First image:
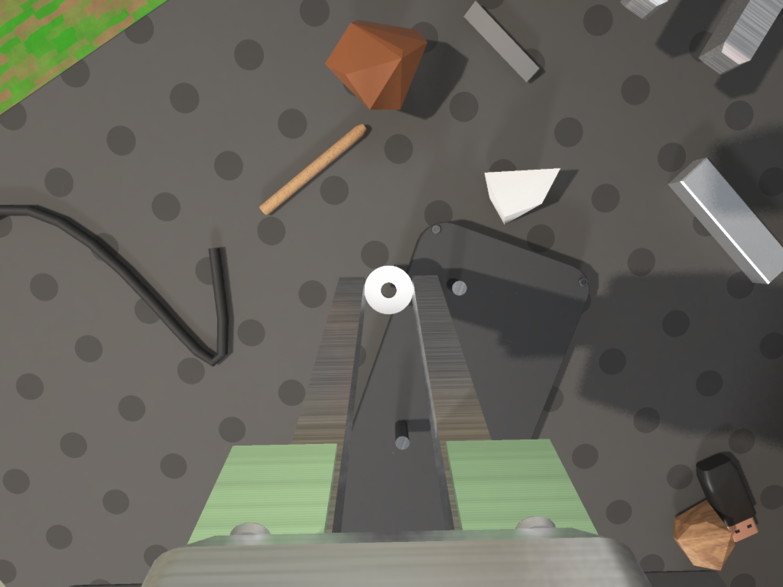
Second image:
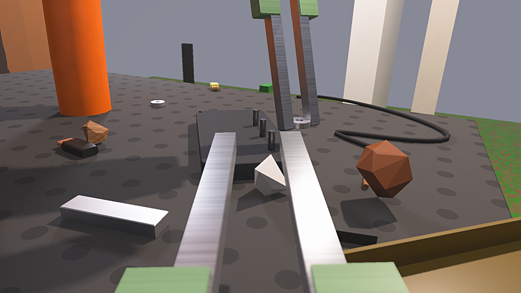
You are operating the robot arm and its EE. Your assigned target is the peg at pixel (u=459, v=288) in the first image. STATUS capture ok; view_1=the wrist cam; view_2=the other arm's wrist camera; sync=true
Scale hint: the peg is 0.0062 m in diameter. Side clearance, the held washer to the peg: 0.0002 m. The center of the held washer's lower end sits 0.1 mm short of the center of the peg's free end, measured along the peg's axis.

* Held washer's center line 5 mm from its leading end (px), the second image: [299, 120]
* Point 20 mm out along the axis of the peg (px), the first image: [468, 293]
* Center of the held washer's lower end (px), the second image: [299, 126]
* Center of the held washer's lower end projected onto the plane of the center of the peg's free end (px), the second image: [299, 126]
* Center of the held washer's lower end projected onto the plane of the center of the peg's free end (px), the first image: [388, 288]
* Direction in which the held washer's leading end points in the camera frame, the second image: [-0.03, 0.94, 0.35]
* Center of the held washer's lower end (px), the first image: [388, 288]
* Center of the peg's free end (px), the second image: [272, 130]
